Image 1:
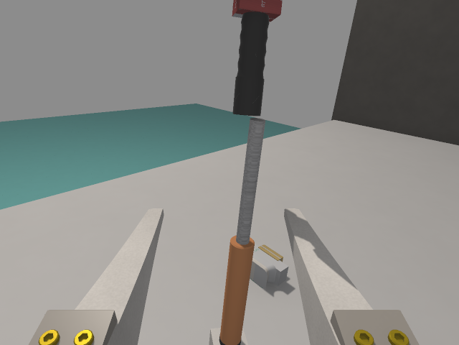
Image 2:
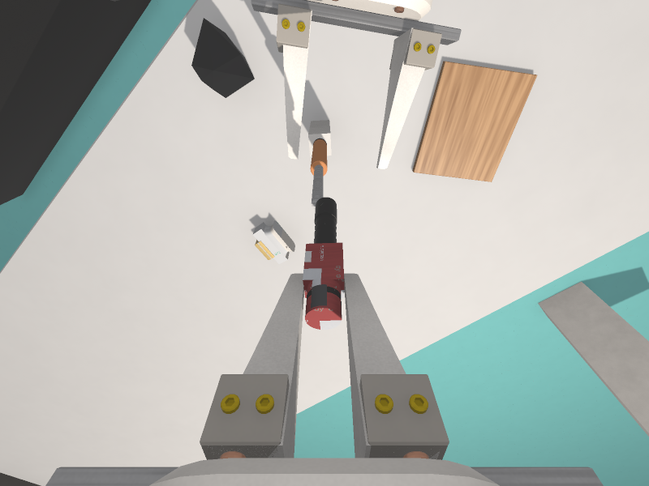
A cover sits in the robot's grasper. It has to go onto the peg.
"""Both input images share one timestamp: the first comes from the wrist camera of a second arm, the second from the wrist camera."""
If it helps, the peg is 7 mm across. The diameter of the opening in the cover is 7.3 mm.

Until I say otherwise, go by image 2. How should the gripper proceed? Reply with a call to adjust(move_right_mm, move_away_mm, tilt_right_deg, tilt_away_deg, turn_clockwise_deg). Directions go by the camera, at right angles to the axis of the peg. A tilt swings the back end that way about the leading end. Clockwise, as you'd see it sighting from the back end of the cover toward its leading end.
adjust(-5.2, -0.1, 1, -9, 0)
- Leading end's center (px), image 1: (246, 115)
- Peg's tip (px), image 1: (257, 119)
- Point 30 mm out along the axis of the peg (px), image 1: (266, 46)
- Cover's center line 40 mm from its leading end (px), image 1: (255, 16)
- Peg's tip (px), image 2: (317, 204)
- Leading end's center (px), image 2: (326, 205)
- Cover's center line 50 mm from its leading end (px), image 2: (324, 267)
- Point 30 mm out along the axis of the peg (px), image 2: (315, 229)
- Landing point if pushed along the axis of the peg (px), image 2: (326, 204)
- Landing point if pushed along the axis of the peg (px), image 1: (246, 118)
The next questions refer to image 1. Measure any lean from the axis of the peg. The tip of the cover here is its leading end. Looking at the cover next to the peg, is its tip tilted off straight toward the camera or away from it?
Its tip is tilted off toward the camera.
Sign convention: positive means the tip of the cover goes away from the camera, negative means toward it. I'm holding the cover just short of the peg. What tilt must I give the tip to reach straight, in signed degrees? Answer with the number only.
9
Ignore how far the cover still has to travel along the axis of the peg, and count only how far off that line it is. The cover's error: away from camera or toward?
Toward the camera.
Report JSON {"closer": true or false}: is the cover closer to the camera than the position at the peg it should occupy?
{"closer": true}
